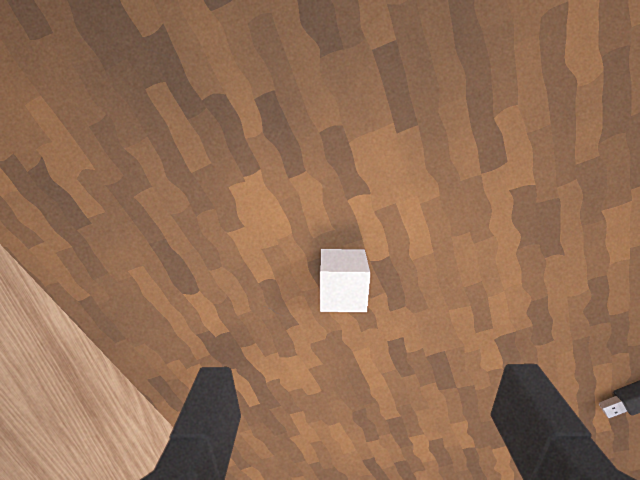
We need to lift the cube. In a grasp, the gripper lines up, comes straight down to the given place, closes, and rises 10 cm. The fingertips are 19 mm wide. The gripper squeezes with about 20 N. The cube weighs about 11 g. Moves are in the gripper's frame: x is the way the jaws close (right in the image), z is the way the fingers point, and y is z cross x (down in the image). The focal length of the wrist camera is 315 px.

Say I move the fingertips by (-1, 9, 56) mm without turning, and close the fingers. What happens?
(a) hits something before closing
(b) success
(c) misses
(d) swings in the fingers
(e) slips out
c

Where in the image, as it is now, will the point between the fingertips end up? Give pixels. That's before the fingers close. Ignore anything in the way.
(347, 301)

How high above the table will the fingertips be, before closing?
28 mm

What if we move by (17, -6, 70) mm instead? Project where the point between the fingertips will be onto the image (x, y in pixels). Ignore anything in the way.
(383, 258)

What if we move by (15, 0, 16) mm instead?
(404, 351)
